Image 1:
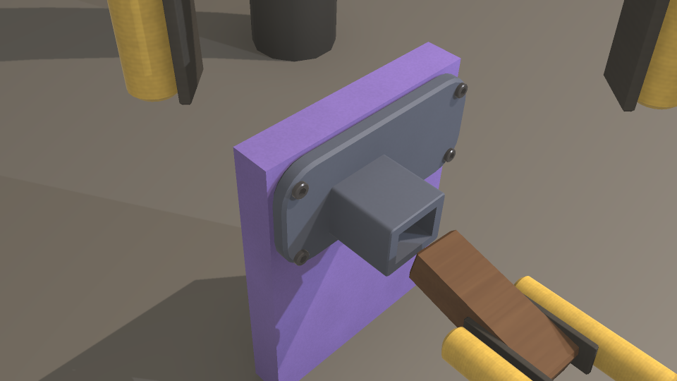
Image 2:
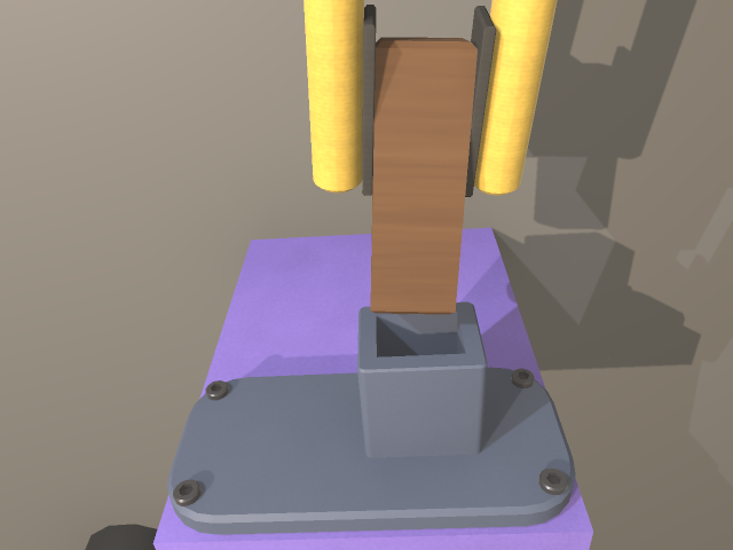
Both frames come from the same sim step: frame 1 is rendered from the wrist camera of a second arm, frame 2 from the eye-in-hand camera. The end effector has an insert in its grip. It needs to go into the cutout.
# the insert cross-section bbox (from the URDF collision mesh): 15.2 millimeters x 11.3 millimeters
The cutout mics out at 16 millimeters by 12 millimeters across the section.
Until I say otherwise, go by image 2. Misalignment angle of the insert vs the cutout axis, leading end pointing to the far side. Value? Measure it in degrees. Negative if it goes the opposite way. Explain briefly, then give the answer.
Leading end at (410, 302)
30 mm back along its center line: (418, 143)
If it were straight, that would be at (406, 153)
The difference has a component of 12.1 px to the far side
At about 2.38 px/mm, that's 12.1 / 2.38 = 5.1 mm
Its rear end leans asin(5.1 / 30) = 10° that way, so its leading end points to the near side
=> -10
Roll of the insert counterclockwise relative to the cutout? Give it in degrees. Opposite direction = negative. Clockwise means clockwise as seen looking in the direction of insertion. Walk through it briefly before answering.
Across its leading end, its midline runs from (375, 301) to (446, 302)
Matched to the cutout, that would run from (375, 301) to (446, 302)
So it's rolled about 0°
=> 0
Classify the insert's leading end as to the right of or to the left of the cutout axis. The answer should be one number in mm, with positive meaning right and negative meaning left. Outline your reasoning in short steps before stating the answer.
Leading end at (410, 302), cutout at (418, 333)
Gap along the axis ≈ 4.7 mm
Pushed straight in, it lands at (411, 321)
Its miss has a component of 7.2 px left
Scale that way ≈ 5.27 px/mm
Offset = 7.2 / 5.27 = 1.4 mm
=> -1.4
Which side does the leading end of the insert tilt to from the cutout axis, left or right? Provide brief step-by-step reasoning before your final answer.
Leading end at (410, 302)
30 mm back along its center line: (418, 143)
If it were straight, that would be at (406, 153)
The difference has a component of 12.2 px right
At about 6.11 px/mm, that's 12.2 / 6.11 = 2.0 mm
Its rear end leans asin(2.0 / 30) = 4° that way, so its leading end points left
=> left
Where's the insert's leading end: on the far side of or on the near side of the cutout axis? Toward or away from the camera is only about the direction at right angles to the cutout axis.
far side
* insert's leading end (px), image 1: (430, 251)
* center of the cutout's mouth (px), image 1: (416, 235)
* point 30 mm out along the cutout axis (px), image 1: (503, 297)
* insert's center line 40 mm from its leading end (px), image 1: (536, 357)
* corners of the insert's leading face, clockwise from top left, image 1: (417, 252), (450, 231), (442, 249), (409, 271)
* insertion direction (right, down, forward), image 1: [-0.70, -0.50, 0.51]
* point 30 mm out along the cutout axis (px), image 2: (416, 189)
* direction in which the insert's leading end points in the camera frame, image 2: [-0.01, 0.91, 0.41]
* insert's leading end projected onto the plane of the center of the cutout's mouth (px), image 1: (417, 242)
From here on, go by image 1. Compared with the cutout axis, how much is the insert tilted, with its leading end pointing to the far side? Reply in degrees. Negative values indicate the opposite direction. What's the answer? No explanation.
-5
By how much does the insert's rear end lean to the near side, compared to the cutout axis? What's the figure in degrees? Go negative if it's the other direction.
-5
